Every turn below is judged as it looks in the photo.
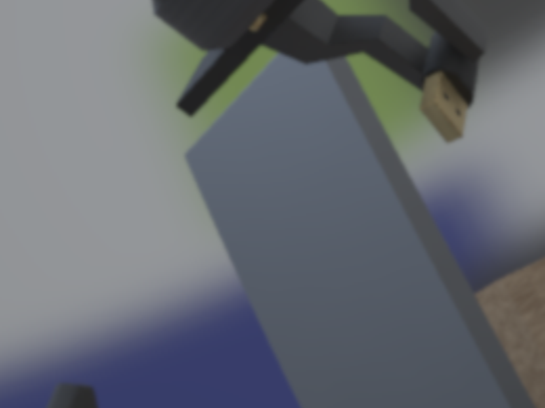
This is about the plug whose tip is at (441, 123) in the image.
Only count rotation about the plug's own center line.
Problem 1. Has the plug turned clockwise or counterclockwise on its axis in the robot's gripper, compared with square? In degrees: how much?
Clockwise, 15°
